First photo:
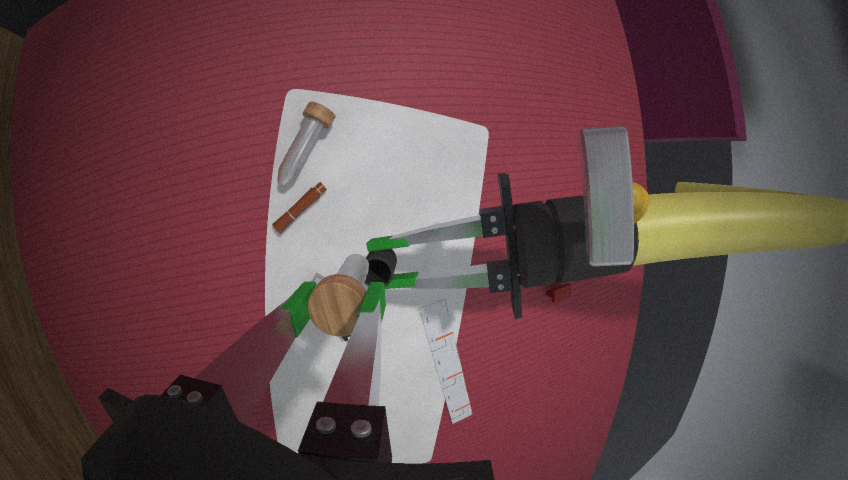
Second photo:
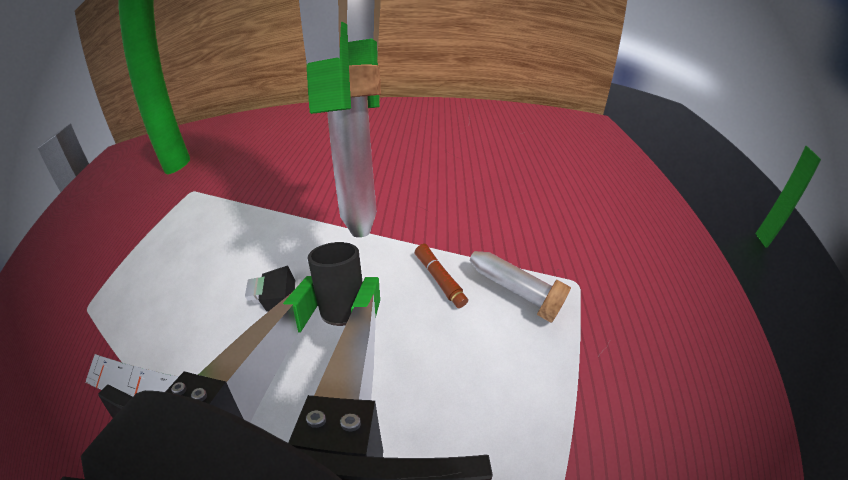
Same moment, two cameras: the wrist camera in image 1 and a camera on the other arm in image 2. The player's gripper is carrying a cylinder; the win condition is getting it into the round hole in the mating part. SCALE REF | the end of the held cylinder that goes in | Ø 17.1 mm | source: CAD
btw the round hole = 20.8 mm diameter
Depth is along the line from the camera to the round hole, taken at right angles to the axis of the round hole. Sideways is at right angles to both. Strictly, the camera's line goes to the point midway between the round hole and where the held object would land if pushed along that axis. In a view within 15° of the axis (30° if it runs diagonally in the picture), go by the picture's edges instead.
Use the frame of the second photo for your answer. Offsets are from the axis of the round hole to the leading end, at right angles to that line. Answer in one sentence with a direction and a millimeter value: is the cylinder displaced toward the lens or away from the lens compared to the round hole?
It is displaced 6 mm away from the lens.
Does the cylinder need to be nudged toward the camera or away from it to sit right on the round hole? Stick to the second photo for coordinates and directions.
Toward it
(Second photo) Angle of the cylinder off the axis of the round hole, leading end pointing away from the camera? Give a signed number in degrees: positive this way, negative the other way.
2.6
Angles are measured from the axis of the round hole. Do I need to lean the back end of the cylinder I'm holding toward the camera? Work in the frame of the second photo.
No.
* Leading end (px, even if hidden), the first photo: (358, 261)
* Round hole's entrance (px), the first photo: (376, 273)
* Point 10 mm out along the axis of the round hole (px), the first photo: (374, 278)
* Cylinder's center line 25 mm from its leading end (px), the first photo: (352, 274)
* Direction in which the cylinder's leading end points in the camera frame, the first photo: [-0.06, -0.24, 0.97]
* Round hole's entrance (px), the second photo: (333, 252)
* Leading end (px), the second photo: (360, 233)
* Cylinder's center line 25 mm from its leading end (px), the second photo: (354, 182)
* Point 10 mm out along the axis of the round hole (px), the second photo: (330, 233)
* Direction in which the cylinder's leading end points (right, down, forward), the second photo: [0.03, 0.88, 0.47]
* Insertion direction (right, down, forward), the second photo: [0.01, 0.91, 0.43]
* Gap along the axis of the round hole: 6 mm
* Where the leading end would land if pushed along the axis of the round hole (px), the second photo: (362, 244)
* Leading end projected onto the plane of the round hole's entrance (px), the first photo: (360, 259)
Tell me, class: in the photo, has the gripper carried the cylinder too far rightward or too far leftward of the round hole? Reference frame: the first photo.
It has carried it too far leftward.
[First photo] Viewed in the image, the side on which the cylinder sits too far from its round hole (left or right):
Left
